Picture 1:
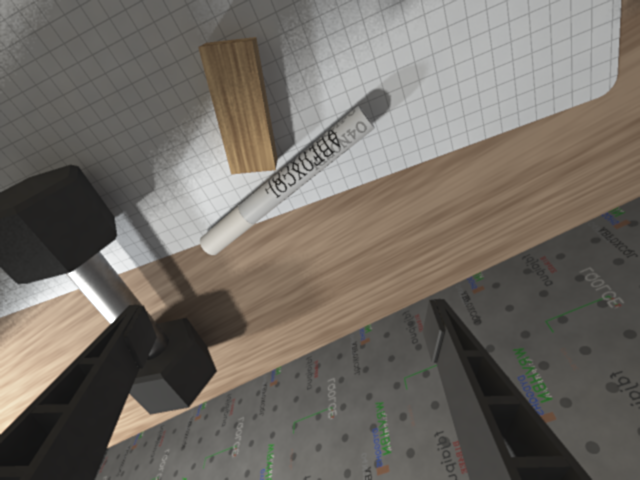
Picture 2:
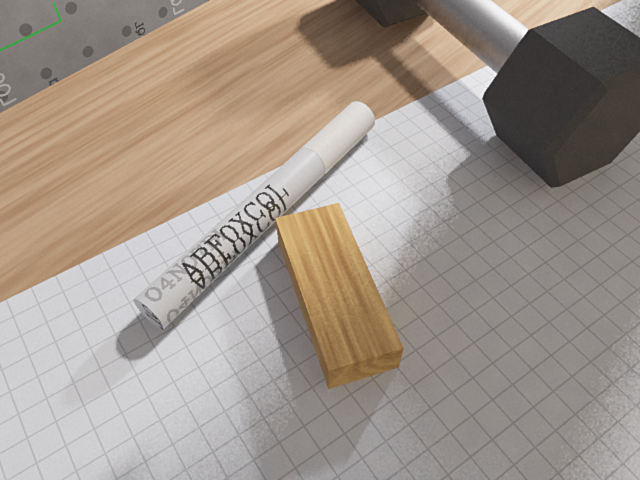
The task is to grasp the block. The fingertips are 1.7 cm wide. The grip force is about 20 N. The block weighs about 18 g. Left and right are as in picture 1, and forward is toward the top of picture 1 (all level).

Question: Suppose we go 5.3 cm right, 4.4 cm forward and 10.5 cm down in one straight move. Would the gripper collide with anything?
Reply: No.
